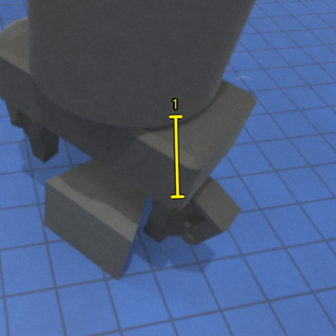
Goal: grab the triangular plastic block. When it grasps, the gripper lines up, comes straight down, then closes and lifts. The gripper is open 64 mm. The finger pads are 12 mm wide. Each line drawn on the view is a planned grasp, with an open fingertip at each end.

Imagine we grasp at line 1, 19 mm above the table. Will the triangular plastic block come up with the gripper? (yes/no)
no
